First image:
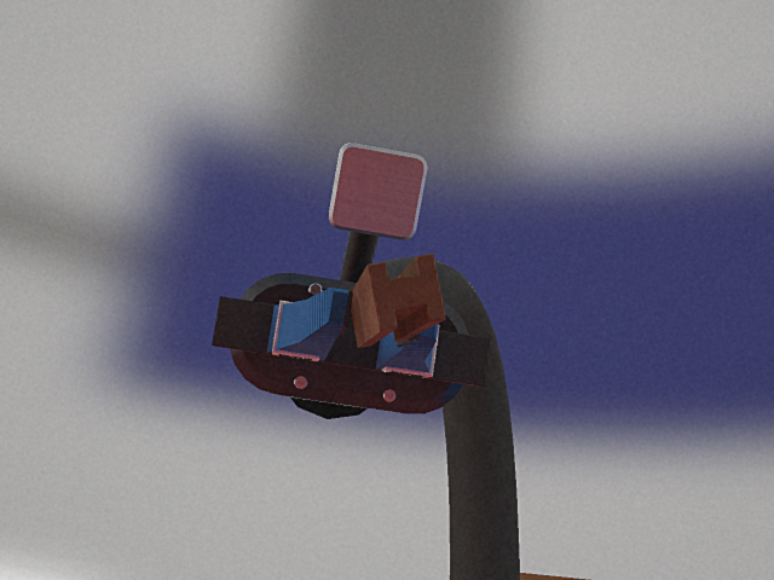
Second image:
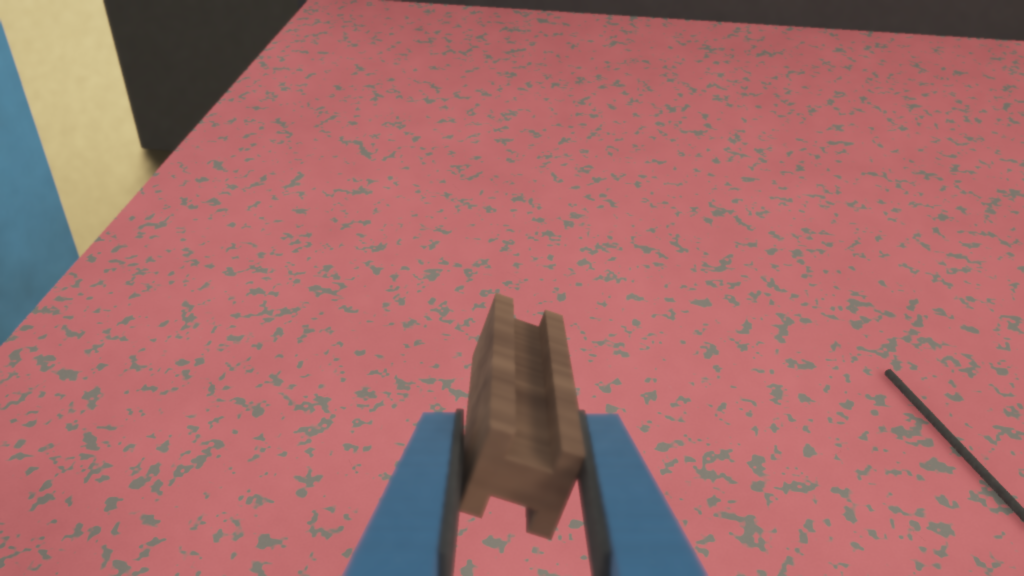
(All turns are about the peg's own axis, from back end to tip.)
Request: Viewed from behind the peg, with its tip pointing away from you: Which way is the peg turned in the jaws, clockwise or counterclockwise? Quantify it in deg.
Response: Clockwise, 19°

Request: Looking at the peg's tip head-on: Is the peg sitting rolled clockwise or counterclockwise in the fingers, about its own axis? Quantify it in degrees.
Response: Counterclockwise, 19°
